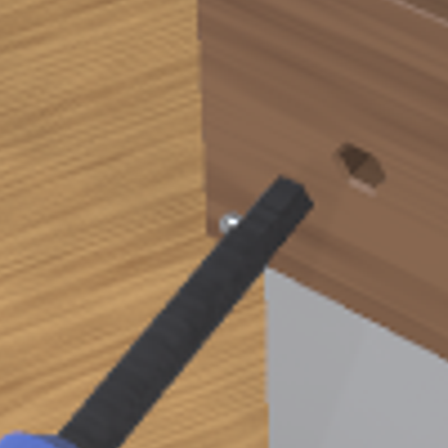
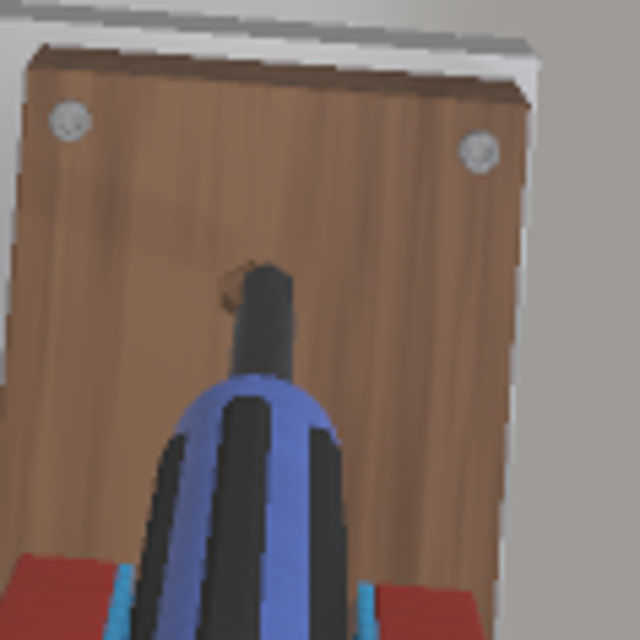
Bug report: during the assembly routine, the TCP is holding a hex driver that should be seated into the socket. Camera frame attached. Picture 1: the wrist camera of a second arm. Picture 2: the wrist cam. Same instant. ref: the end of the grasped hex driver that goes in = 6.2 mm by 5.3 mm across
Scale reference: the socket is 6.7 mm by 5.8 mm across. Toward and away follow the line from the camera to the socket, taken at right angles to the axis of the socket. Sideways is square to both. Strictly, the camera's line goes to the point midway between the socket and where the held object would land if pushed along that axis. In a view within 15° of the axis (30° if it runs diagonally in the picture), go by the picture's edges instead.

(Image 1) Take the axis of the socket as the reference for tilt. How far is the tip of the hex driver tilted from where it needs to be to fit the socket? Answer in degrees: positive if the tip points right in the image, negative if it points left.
-2°
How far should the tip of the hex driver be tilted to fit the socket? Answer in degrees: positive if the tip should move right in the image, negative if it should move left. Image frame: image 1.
+2°
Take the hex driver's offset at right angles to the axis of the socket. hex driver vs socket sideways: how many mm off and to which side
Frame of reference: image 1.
4 mm, left
